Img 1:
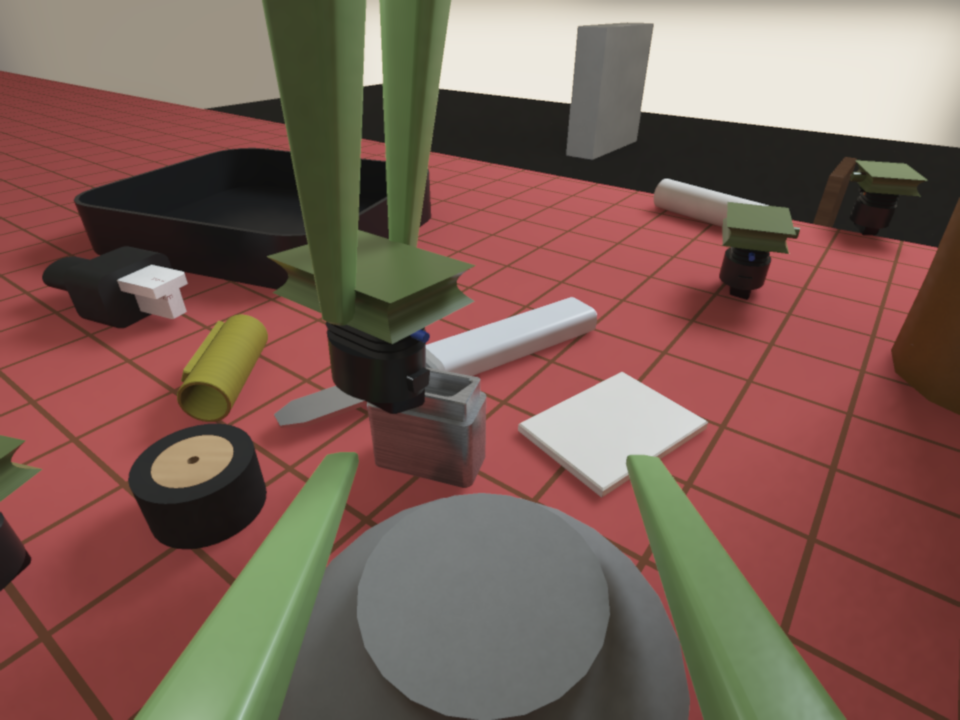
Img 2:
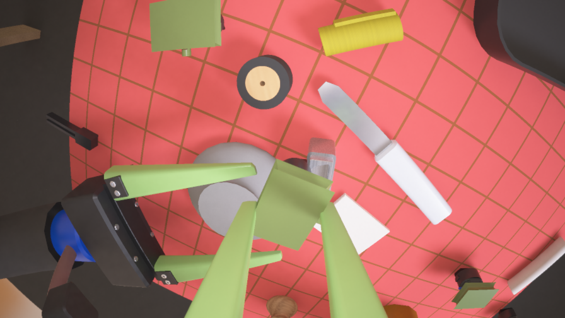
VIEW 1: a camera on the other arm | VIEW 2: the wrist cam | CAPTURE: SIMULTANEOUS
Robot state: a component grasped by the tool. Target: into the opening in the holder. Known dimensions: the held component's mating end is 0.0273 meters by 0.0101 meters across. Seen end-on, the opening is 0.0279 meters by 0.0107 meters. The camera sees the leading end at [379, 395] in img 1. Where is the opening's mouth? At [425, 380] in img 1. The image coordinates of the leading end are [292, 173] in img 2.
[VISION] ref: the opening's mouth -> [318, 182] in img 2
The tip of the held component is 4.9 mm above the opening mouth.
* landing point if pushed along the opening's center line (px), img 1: [381, 408]
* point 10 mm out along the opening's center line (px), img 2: [317, 190]
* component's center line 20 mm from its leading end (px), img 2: [290, 191]
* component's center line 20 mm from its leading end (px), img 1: [376, 334]
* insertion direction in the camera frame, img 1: [-0.01, 0.83, 0.56]
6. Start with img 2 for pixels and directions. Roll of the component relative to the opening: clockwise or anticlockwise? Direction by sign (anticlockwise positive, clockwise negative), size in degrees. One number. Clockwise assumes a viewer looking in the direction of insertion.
-18
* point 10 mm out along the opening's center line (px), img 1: [424, 354]
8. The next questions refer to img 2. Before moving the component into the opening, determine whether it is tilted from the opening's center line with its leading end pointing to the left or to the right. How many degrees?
4 degrees left
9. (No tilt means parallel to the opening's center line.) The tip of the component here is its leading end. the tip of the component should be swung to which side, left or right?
right
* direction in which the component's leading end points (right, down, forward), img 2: [0.09, -0.45, 0.89]
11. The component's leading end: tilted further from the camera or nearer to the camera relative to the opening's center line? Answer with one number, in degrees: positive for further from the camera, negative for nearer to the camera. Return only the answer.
-1
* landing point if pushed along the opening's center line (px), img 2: [292, 170]
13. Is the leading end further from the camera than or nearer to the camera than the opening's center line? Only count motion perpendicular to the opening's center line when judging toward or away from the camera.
nearer
